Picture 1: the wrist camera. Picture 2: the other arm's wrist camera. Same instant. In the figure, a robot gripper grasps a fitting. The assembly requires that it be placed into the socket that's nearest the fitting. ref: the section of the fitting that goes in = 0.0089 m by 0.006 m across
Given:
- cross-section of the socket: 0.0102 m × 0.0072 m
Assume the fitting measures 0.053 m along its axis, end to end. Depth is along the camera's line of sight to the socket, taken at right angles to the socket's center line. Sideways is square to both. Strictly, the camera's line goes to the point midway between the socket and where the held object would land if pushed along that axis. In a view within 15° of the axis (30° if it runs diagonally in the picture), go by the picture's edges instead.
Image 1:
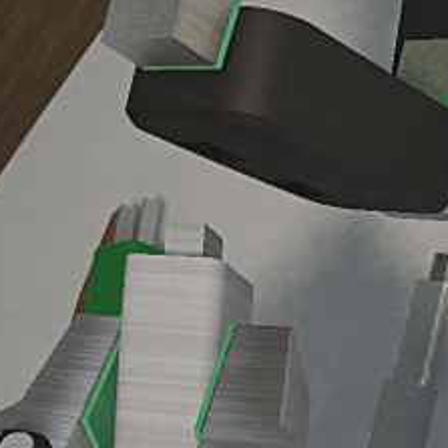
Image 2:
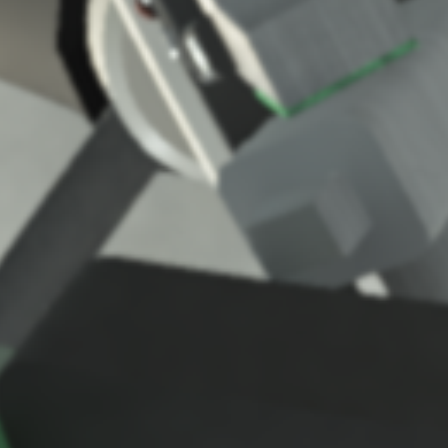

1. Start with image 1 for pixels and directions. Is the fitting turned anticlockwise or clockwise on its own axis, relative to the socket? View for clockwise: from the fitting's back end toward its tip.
clockwise
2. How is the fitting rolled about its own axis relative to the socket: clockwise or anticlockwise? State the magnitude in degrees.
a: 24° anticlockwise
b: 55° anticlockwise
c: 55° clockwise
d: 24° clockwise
d
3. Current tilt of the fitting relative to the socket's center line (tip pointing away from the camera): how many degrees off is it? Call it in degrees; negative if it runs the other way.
9
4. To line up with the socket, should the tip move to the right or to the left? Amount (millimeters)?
right, 0.4 mm
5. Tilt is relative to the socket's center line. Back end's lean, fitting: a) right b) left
a
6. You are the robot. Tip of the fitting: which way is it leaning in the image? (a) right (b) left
b
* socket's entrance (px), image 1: (214, 152)
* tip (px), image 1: (196, 229)
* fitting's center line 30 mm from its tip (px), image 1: (181, 429)
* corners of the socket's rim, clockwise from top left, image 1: (175, 141), (208, 143), (252, 162), (219, 160)
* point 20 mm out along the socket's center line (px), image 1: (188, 281)
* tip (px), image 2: (293, 241)
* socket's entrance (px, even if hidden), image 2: (241, 329)
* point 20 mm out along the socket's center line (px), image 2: (326, 198)
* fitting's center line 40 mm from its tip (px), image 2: (432, 80)
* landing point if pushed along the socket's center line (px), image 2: (240, 324)
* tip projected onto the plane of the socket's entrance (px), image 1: (211, 152)
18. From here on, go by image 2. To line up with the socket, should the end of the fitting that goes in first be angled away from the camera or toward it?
away
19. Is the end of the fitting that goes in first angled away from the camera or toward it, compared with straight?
toward
